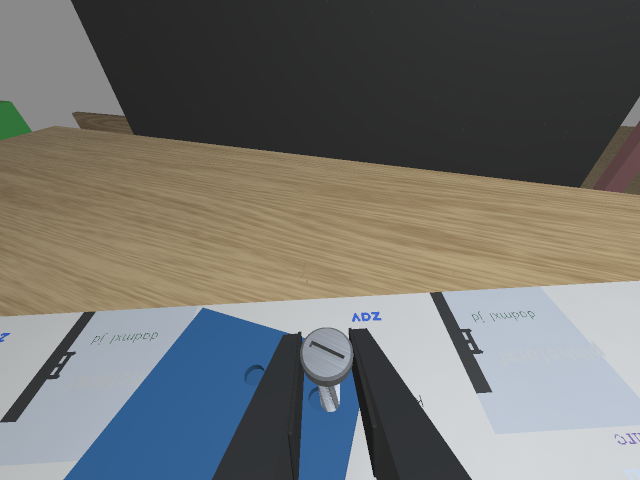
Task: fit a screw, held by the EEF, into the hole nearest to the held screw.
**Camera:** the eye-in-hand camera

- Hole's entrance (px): (319, 398)
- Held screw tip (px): (330, 401)
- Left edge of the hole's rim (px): (308, 398)
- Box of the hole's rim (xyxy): [308, 386, 330, 410]
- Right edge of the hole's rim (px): (330, 397)
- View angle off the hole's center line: 19.8°
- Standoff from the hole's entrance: 1 mm

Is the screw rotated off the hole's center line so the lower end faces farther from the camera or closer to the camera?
Farther

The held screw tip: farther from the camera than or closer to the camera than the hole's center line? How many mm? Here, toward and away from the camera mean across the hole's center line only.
Closer, 2 mm

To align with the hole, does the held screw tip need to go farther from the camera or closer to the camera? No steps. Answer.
Farther

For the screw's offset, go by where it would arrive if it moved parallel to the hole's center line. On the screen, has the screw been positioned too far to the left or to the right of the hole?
It has been positioned too far to the right.
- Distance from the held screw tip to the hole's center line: 5 mm
